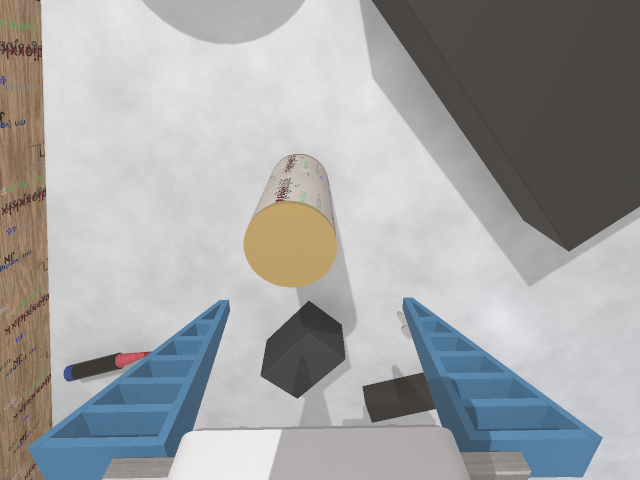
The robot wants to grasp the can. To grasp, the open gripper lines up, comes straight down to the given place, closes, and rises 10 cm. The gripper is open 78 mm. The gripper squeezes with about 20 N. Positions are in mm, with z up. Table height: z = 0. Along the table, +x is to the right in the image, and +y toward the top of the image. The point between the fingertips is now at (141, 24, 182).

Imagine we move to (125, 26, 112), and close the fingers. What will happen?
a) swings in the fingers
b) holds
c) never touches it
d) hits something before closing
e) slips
b

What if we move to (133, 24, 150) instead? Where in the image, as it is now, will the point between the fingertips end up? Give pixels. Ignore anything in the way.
(300, 269)

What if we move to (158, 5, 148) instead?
(346, 296)

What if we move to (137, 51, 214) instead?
(302, 294)

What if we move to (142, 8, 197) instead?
(318, 355)
